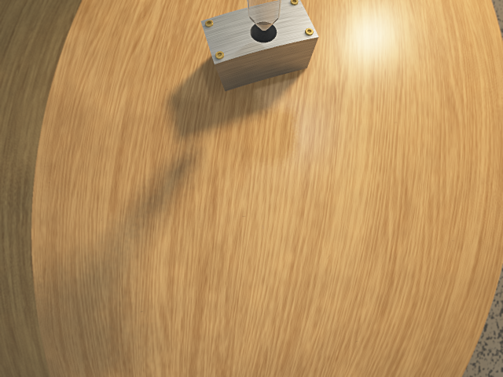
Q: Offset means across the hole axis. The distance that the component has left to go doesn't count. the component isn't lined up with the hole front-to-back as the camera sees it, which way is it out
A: forward, toward the camera
